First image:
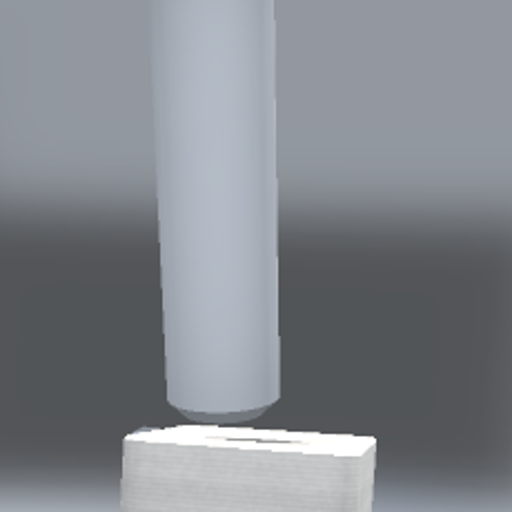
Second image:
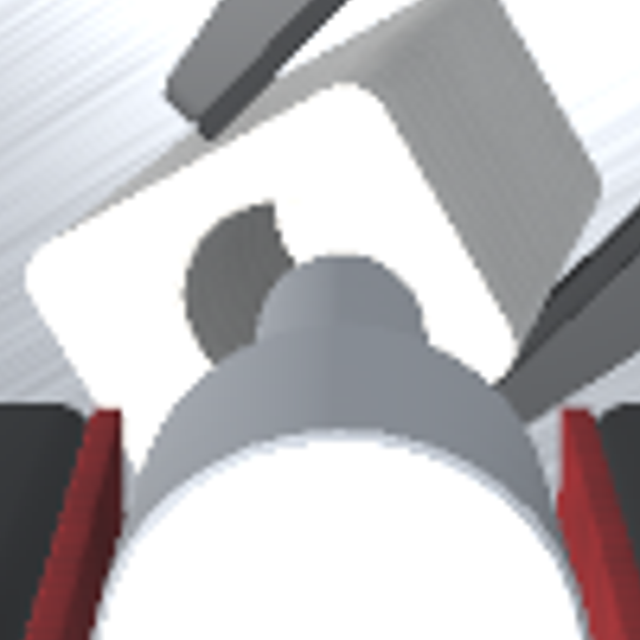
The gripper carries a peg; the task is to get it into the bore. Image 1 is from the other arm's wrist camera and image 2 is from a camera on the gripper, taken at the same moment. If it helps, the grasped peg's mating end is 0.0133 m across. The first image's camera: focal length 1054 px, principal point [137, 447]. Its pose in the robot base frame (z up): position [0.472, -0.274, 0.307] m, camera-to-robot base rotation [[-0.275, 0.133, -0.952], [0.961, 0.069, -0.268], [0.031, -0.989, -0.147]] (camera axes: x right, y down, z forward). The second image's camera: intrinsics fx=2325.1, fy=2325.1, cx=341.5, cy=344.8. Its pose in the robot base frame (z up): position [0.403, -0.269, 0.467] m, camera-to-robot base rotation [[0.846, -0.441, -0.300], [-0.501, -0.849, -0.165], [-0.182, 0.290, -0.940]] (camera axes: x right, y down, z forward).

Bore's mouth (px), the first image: [257, 437]
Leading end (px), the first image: [223, 411]
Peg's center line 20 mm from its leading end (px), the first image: [218, 243]
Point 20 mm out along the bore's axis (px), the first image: [267, 274]
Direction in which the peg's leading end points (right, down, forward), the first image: [0.06, 0.95, 0.32]
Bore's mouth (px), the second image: [281, 306]
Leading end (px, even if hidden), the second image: [342, 331]
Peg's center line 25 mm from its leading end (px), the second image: [342, 412]
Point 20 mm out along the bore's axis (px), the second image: [207, 389]
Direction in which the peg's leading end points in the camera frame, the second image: [0.00, -0.23, 0.97]
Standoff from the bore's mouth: 3 mm
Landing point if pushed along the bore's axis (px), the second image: [351, 318]
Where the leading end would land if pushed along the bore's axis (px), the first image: [222, 437]
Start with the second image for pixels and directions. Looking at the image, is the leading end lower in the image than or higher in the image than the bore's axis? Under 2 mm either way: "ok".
ok
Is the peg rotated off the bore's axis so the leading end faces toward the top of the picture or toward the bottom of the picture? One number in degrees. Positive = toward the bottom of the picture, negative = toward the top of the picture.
6.0
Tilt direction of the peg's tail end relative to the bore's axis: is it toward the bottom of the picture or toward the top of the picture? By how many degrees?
6.0° up
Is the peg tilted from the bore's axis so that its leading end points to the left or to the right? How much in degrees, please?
14.1° left
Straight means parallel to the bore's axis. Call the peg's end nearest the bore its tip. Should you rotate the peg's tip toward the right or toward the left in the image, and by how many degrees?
Toward the right, 14.1°
